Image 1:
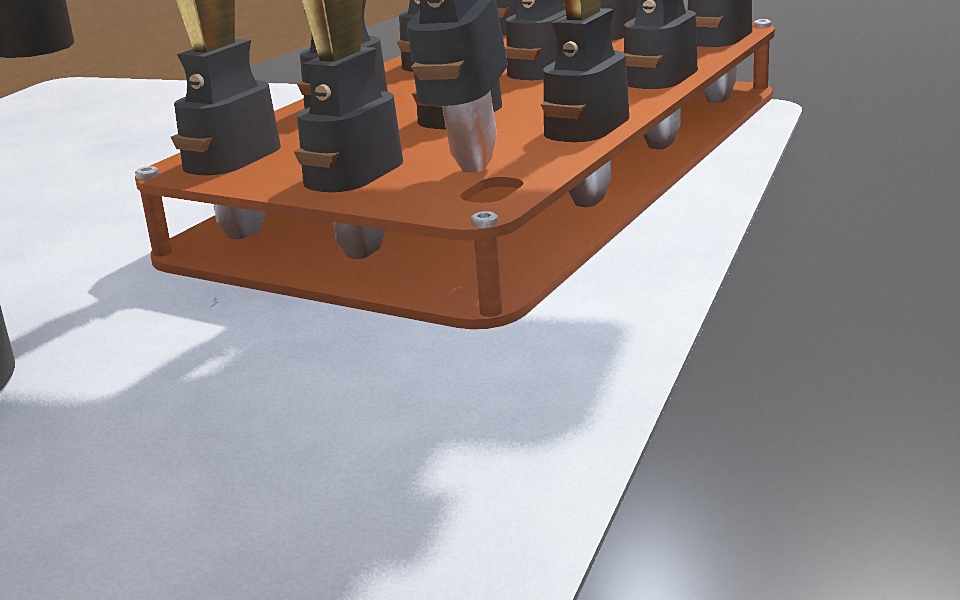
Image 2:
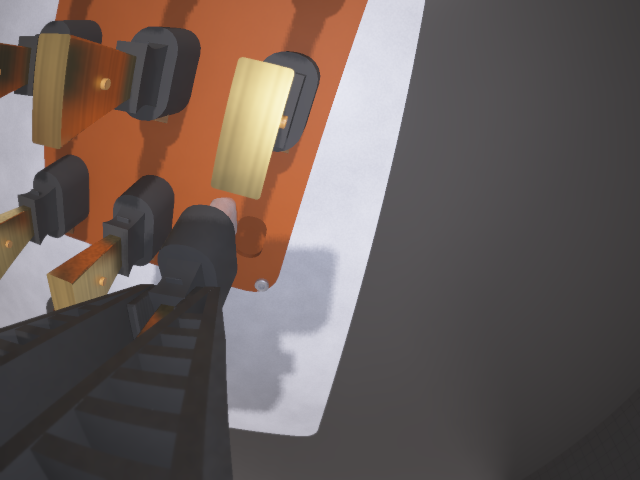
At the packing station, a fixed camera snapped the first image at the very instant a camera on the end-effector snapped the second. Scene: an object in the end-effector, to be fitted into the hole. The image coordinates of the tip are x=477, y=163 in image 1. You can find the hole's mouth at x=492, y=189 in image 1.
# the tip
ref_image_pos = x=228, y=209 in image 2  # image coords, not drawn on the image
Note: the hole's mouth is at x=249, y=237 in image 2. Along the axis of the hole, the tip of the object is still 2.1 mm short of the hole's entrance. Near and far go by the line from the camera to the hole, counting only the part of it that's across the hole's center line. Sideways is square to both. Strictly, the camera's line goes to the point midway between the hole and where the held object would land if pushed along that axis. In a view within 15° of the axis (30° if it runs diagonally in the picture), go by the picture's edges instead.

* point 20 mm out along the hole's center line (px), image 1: x=486, y=104
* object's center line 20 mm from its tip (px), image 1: x=464, y=84
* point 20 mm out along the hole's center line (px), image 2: x=238, y=268
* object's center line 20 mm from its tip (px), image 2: x=210, y=244
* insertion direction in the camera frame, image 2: [0.00, -0.49, 0.87]
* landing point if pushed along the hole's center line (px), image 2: x=229, y=207
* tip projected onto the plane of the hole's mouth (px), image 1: x=477, y=171

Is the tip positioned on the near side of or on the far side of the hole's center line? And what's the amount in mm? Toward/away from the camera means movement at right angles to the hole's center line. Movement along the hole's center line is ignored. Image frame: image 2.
7.8 mm to the near side

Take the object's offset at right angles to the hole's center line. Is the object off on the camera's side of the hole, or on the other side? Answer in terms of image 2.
the camera's side

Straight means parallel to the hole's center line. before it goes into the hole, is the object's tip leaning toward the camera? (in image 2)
yes

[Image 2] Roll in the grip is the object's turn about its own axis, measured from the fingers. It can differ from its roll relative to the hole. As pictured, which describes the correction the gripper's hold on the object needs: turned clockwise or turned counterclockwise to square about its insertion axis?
It needs to be turned counterclockwise.

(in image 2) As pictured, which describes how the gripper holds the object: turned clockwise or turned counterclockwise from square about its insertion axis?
It's held turned clockwise from square.

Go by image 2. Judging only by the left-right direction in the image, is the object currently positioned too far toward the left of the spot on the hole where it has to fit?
Yes

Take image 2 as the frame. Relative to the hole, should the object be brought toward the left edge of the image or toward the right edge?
It should be brought toward the right edge.

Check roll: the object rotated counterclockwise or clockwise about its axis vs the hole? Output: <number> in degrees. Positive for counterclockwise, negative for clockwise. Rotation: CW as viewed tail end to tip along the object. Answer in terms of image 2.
11

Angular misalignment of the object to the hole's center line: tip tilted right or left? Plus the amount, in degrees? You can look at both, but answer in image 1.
5° right

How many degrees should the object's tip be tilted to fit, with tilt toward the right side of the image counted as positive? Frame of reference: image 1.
-5°

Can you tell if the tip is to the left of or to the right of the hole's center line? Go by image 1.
left

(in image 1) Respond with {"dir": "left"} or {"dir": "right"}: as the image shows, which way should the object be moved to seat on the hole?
{"dir": "right"}
